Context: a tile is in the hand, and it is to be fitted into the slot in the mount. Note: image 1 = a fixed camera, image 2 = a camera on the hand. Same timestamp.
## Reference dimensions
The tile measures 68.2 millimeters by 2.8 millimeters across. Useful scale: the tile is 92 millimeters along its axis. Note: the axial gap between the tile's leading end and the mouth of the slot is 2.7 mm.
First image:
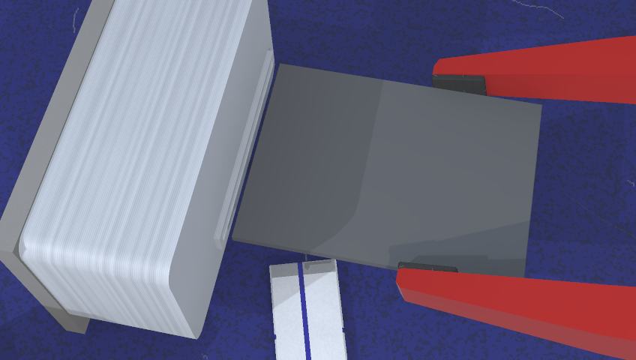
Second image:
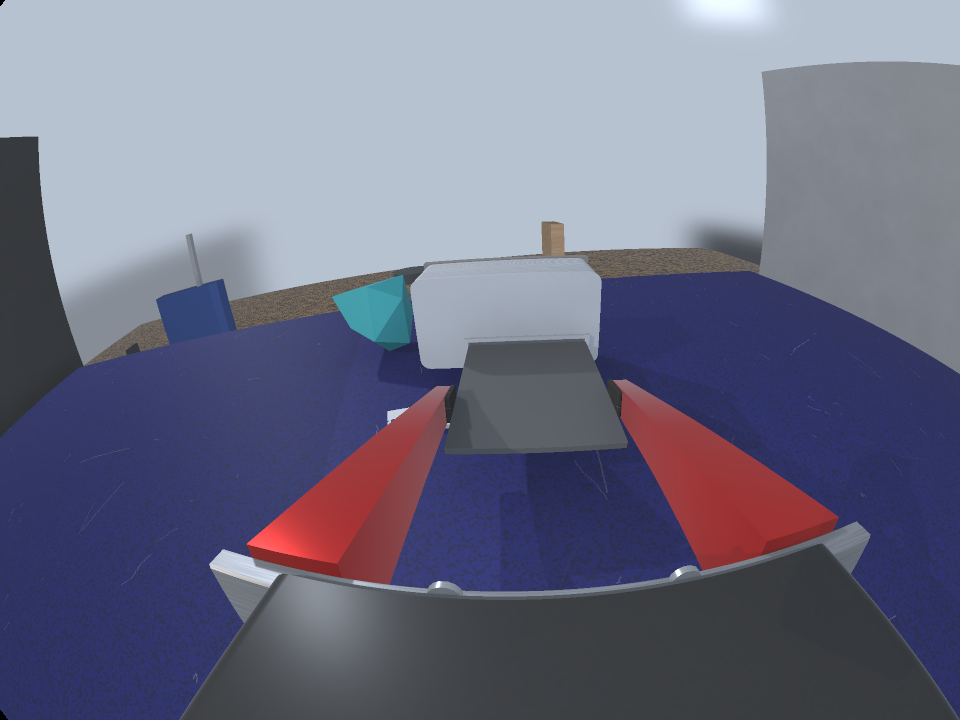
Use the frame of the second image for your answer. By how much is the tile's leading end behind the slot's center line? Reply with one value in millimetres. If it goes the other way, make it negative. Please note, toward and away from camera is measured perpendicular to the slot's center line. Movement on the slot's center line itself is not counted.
0.0
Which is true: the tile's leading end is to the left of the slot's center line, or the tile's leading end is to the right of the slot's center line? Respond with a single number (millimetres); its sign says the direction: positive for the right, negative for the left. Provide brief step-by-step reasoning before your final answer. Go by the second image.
Leading end at (527, 345), slot at (527, 343)
Gap along the axis ≈ 2.7 mm
Pushed straight in, it lands at (527, 343)
Its miss has a component of 0.0 px to the left
Scale that way ≈ 1.71 px/mm
Offset = 0.0 / 1.71 = 0.0 mm
Answer: 0.0
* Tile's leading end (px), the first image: (256, 147)
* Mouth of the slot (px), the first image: (249, 146)
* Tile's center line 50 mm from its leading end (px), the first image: (403, 172)
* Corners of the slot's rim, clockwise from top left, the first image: (272, 60), (272, 66), (223, 239), (222, 235)
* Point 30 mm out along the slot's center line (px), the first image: (336, 160)
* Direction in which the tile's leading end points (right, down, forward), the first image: [-0.98, -0.17, 0.12]
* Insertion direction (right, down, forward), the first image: [-0.98, -0.17, 0.12]
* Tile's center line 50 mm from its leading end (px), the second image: (531, 390)
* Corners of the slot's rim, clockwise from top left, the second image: (468, 343), (585, 339), (585, 344), (469, 348)
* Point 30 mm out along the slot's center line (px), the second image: (529, 367)
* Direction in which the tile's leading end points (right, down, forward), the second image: [0.06, -0.44, 0.90]
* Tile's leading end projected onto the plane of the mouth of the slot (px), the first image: (249, 146)
